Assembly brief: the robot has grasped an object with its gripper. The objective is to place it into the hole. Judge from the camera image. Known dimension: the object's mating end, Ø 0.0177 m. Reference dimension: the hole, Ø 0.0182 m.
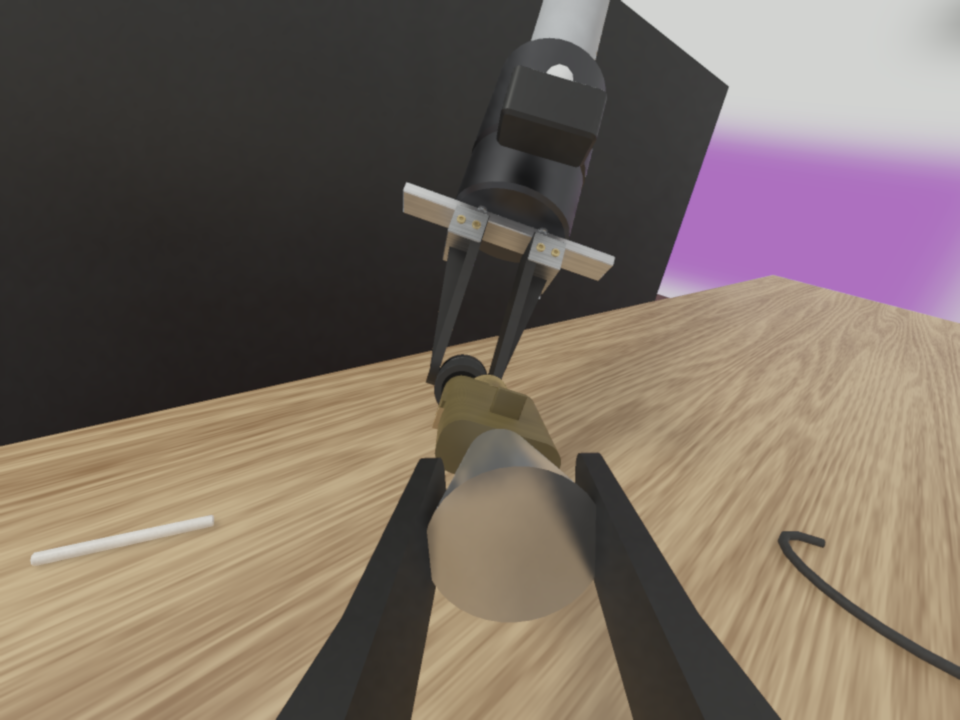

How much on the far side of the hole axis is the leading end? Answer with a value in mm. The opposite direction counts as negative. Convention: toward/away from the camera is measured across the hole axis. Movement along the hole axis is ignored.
-2.4
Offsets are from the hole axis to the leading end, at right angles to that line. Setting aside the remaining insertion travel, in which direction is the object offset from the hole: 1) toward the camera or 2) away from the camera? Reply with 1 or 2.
1
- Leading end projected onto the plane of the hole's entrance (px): (485, 385)
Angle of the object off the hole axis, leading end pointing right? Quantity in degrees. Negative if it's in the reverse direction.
-2
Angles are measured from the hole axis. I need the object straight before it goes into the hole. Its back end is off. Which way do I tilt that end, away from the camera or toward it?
Toward the camera.
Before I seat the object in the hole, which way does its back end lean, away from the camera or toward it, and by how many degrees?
Away from the camera, by 3 degrees.
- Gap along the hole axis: 14.7 mm
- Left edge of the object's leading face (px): (465, 395)
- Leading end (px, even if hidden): (486, 395)
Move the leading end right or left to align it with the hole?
Left
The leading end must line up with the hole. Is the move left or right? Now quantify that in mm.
10.5 mm left
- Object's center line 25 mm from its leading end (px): (491, 419)
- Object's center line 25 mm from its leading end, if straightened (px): (488, 415)
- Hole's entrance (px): (461, 391)
